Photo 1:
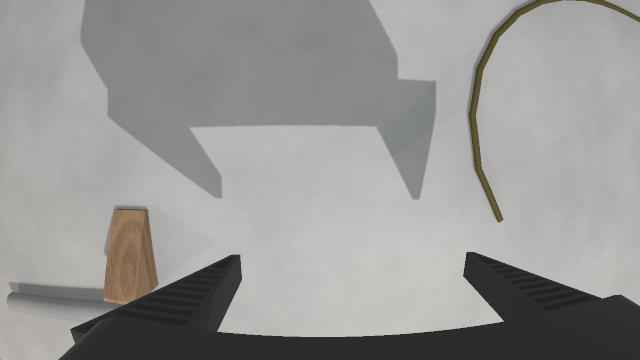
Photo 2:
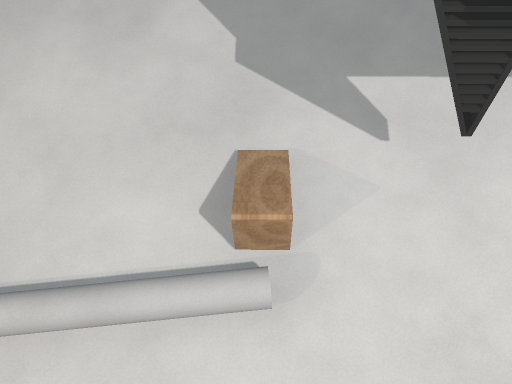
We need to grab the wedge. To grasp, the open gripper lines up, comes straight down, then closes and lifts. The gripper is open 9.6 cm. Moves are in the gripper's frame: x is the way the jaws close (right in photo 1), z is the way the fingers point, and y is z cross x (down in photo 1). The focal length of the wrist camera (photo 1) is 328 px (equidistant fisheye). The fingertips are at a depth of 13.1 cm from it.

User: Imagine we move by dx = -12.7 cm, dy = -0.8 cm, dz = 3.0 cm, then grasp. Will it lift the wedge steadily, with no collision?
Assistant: No

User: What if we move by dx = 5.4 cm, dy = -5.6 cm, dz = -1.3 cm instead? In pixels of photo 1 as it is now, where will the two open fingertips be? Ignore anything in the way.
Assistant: (384, 129) and (588, 142)

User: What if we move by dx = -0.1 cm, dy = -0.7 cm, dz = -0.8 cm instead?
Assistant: (233, 258) and (472, 255)
